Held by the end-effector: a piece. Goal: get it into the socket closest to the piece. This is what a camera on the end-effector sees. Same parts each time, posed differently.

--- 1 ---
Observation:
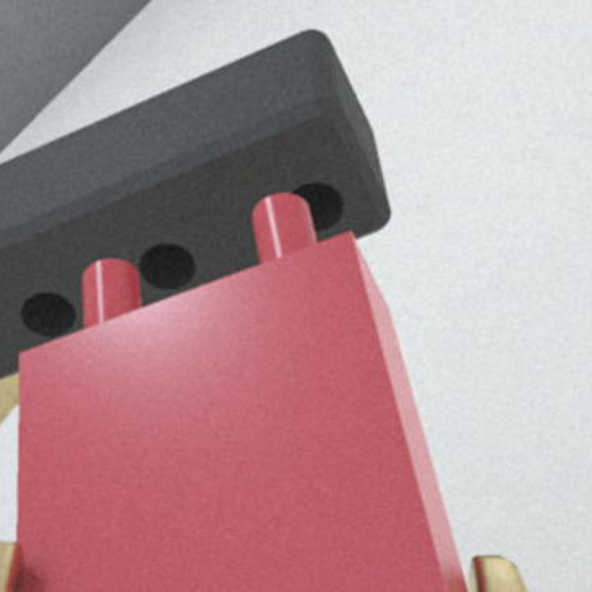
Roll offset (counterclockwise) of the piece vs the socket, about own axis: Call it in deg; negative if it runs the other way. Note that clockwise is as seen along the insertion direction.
-2

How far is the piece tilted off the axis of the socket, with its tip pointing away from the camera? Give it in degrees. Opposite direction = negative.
-11

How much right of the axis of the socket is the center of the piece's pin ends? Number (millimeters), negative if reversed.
-6.2
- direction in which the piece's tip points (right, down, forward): [-0.11, -0.68, 0.72]

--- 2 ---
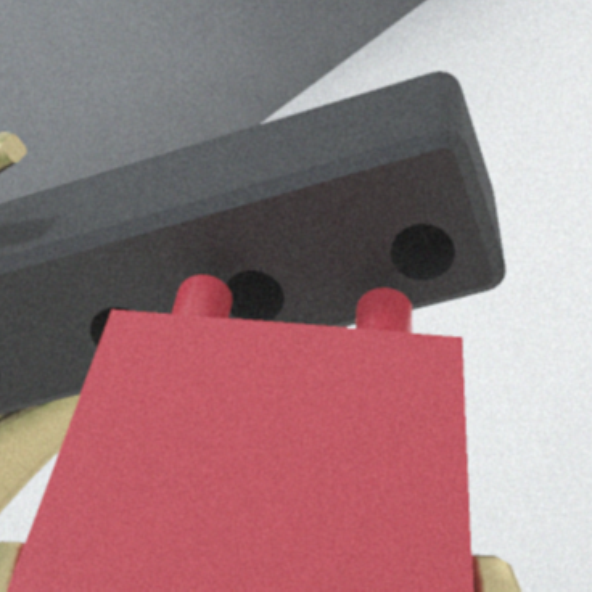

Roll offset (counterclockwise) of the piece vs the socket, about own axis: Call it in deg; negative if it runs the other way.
-21

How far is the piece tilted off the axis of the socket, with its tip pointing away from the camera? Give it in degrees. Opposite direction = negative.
-6

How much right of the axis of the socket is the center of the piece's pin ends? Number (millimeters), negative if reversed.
-5.0
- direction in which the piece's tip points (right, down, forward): [0.14, -0.51, 0.85]

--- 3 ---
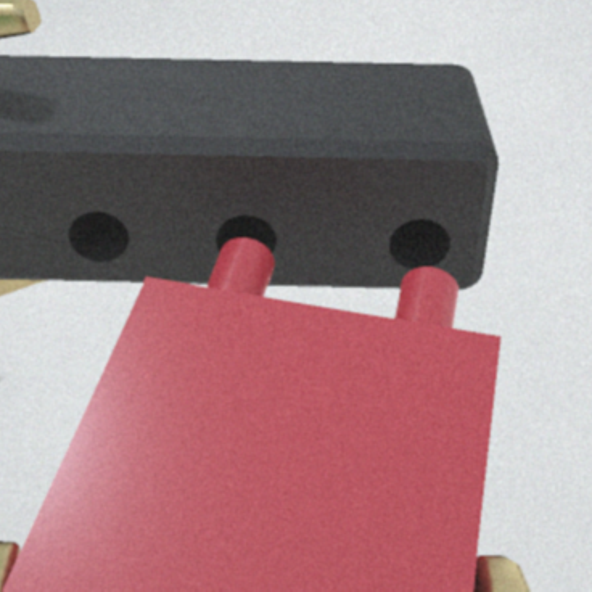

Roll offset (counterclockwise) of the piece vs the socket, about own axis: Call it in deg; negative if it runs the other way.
0

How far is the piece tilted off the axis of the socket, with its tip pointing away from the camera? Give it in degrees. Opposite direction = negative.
-4

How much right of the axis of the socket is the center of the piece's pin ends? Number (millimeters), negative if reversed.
0.4
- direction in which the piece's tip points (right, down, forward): [0.25, -0.60, 0.76]

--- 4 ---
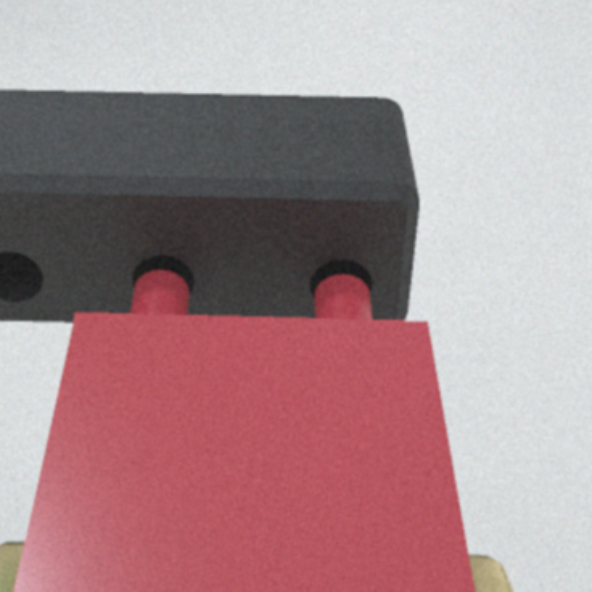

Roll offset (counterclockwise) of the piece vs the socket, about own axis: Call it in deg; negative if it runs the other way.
0

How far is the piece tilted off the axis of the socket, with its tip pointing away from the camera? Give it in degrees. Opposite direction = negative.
0

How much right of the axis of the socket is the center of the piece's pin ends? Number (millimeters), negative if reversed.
0.0
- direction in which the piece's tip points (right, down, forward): [0.03, -0.54, 0.84]

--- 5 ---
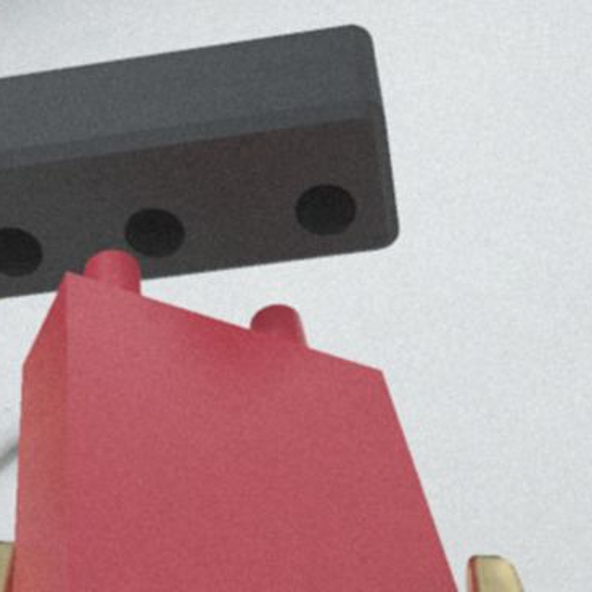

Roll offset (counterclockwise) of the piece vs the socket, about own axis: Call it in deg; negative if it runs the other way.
-36

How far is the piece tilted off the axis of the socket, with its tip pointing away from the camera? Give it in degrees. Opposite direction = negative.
1

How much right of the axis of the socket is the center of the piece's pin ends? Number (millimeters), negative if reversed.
-5.2
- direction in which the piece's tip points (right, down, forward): [-0.11, -0.52, 0.85]

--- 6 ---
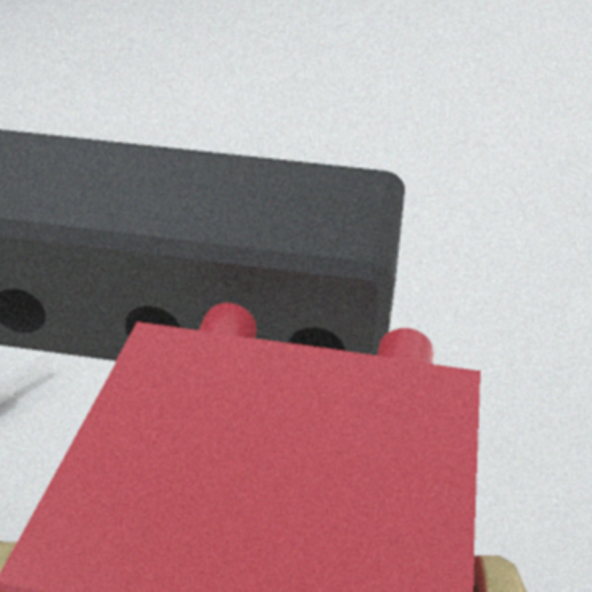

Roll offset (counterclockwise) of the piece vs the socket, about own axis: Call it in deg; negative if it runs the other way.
0

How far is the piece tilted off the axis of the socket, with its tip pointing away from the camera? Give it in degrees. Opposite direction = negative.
9

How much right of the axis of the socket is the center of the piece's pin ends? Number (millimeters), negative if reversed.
11.0
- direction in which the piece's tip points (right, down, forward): [0.20, -0.41, 0.89]

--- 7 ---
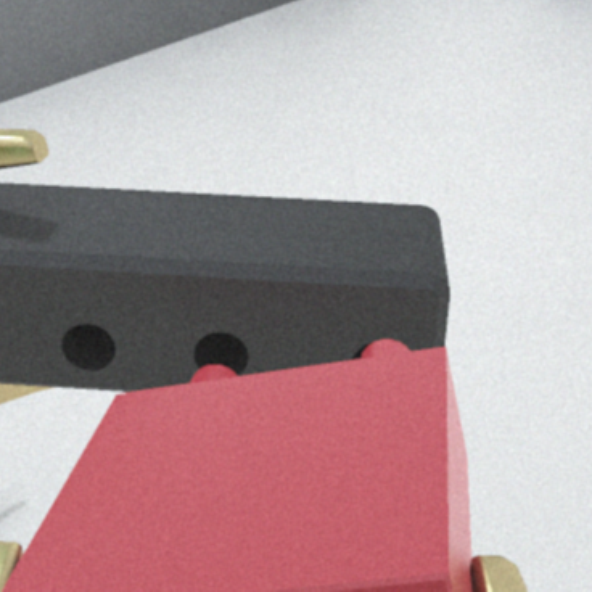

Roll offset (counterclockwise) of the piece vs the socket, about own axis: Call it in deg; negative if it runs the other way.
15

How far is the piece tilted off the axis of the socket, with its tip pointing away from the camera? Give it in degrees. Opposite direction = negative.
8

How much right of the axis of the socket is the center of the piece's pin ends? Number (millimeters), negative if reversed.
0.3
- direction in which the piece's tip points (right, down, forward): [0.16, -0.29, 0.94]

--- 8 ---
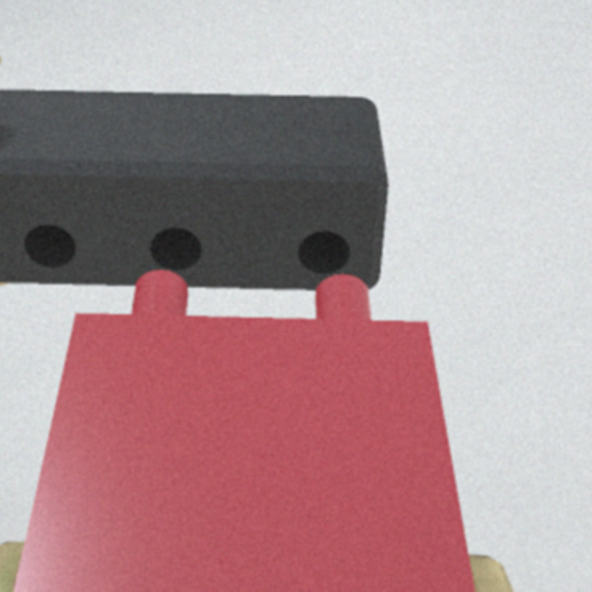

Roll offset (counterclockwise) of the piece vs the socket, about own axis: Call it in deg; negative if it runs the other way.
0

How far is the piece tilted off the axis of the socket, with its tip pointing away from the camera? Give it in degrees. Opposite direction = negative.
0

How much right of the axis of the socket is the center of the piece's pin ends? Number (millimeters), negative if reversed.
0.4
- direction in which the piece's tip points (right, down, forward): [0.03, -0.54, 0.84]
